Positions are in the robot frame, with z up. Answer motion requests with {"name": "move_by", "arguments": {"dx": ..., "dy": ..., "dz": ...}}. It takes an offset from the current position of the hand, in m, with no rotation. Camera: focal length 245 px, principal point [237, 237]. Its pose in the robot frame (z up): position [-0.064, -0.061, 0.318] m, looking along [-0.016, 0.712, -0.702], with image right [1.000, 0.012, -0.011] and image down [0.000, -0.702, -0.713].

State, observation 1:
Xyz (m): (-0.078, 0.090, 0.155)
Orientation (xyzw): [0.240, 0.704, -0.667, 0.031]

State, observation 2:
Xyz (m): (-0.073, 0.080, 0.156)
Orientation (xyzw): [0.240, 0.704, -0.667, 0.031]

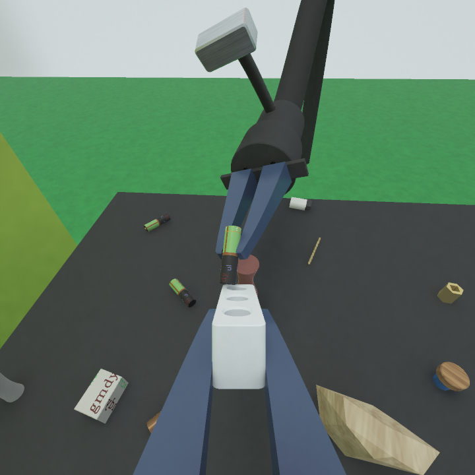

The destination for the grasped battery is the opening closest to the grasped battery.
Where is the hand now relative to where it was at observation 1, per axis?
(0.005, -0.010, 0.001)
